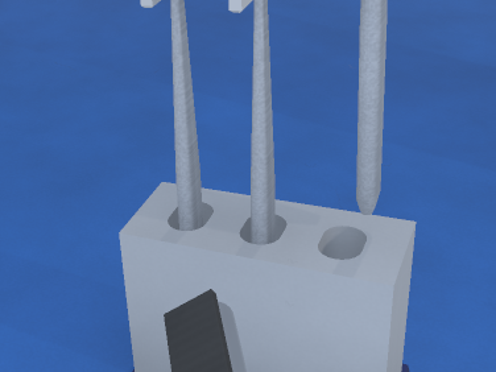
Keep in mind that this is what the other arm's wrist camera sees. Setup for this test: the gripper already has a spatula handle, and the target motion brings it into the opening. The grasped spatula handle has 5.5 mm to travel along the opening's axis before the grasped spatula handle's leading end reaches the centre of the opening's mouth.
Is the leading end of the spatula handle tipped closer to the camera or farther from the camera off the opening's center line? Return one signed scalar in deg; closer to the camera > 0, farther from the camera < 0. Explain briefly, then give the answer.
If it were straight, the spatula handle would be seen about 58° from end-on
It's seen about 57° from end-on
Its tail end leans 58 - 57 = 1° closer to the camera, so its leading end points farther from the camera
Answer: -1
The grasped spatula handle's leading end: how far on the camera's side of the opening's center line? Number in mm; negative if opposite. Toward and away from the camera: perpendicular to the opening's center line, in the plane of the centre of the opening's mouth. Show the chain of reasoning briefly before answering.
Leading end at (368, 209), opening at (342, 242)
Gap along the axis ≈ 5.5 mm
Pushed straight in, it lands at (366, 229)
Its miss has a component of 14.3 px farther from the camera
Scale that way ≈ 2.42 px/mm
Offset = 14.3 / 2.42 = 5.9 mm
Answer: -5.9
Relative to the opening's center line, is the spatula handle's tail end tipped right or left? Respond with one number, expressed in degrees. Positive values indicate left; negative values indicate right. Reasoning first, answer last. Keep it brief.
Leading end at (368, 209)
30 mm back along its center line: (371, 88)
If it were straight, that would be at (375, 86)
The difference has a component of 4.2 px left
At about 5.07 px/mm, that's 4.2 / 5.07 = 0.8 mm
Its tail end leans asin(0.8 / 30) = 2° that way, so its leading end points right
Answer: 2
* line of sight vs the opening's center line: 56°
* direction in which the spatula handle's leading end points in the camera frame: [0.15, 0.85, 0.51]
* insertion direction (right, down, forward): [0.11, 0.86, 0.50]
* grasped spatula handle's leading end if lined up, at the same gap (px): (343, 221)
